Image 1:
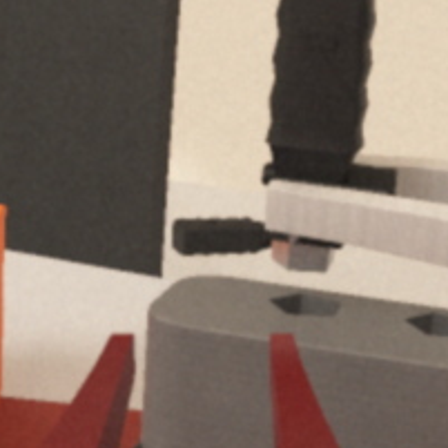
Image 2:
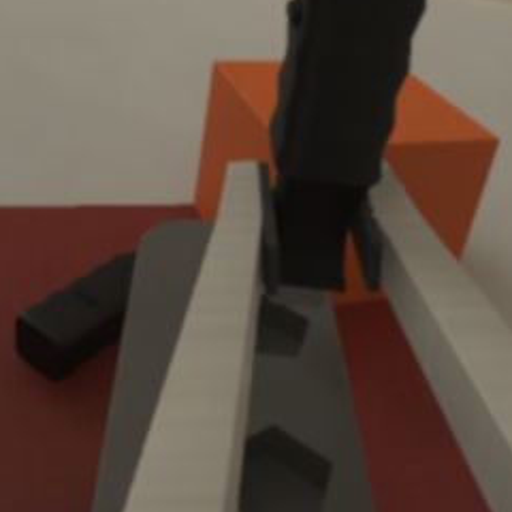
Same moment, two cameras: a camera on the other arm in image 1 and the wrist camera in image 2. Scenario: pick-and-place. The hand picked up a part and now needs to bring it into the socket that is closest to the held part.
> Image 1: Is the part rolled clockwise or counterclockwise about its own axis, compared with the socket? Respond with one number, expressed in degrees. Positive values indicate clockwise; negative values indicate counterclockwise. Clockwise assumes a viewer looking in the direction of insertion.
0
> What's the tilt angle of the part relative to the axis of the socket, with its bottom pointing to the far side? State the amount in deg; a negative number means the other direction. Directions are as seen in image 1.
0
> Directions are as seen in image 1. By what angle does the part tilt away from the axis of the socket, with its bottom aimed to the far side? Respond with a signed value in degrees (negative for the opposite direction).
0
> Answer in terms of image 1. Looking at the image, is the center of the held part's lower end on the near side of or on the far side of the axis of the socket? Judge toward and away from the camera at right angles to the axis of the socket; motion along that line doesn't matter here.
far side
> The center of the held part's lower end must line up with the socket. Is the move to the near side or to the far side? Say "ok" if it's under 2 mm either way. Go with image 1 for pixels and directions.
near side
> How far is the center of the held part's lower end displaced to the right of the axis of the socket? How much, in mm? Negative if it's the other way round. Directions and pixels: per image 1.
-1.7
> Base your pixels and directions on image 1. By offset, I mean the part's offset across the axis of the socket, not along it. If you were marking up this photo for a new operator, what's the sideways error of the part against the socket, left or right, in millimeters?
Left, 1.7 mm
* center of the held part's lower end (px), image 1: (303, 264)
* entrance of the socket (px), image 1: (306, 305)
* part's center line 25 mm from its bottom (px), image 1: (313, 161)
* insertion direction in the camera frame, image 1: [-0.08, 0.97, 0.25]
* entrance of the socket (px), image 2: (265, 325)
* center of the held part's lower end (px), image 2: (292, 283)
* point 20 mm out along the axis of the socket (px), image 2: (283, 240)
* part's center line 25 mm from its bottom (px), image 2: (317, 170)
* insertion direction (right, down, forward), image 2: [-0.14, 0.90, 0.41]
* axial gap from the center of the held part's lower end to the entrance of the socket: 8.7 mm
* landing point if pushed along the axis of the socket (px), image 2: (284, 319)
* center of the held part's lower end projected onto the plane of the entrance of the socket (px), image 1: (300, 299)
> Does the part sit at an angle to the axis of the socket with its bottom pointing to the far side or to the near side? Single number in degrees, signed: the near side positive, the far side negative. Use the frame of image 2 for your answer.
0
